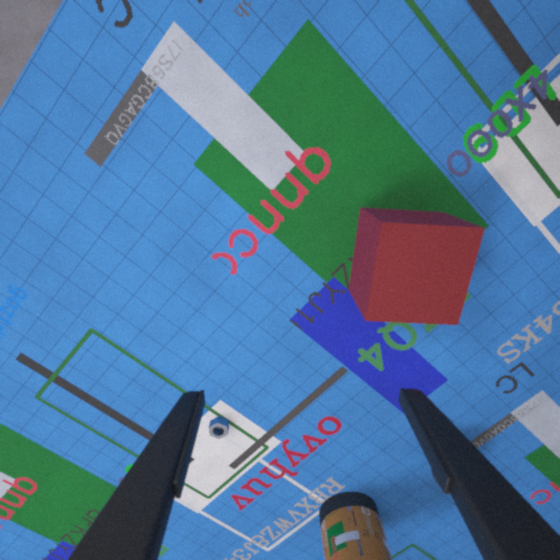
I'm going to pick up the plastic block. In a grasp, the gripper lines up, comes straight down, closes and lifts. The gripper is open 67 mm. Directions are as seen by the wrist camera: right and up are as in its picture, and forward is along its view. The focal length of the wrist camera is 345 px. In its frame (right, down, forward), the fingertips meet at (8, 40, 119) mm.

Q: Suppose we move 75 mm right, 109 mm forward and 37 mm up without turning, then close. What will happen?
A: It's held firmly, and lifts cleanly.

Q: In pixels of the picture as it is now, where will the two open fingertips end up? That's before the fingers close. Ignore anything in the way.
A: (355, 284) and (456, 284)
